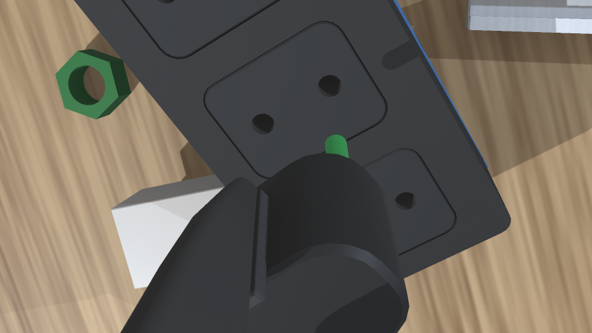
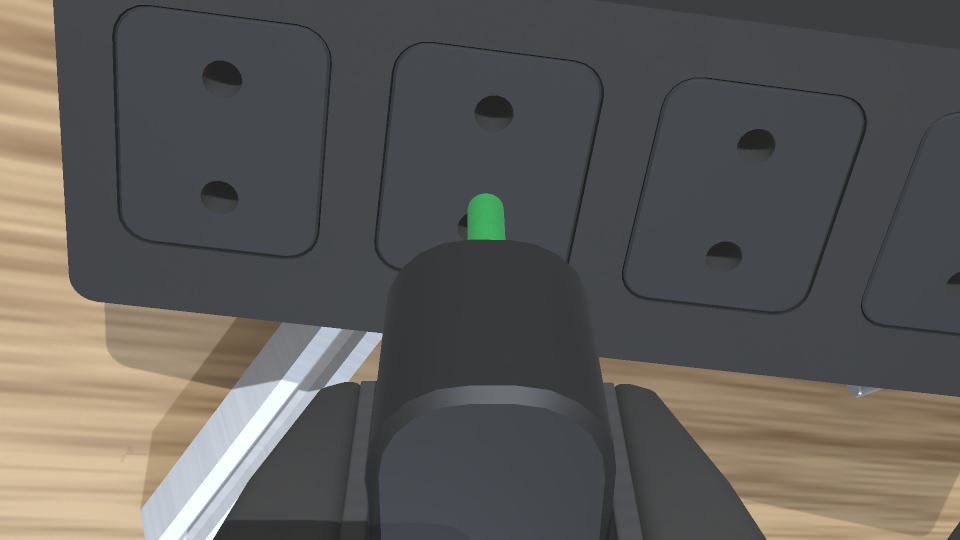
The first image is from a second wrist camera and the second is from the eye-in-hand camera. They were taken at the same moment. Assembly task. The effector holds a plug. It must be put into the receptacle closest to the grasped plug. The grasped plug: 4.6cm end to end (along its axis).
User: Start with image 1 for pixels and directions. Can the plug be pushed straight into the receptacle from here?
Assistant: No. Roll the plug 7 degrees clockwise, as seen from its tail end. Then push it straight in.
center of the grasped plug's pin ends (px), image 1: x=298, y=168
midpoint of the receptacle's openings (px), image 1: x=295, y=105
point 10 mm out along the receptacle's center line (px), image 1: x=296, y=124
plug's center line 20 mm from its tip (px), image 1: x=300, y=226
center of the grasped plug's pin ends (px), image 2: x=484, y=274
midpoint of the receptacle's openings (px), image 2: x=484, y=172
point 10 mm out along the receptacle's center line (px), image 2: x=485, y=203
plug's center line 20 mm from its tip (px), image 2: x=486, y=367
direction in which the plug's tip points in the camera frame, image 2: [-0.01, -0.51, 0.86]
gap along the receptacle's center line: 29.1 mm
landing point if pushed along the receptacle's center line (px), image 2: x=481, y=172
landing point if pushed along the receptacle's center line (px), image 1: x=297, y=106

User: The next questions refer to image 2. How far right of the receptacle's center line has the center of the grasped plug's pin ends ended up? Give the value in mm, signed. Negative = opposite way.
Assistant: -0.4
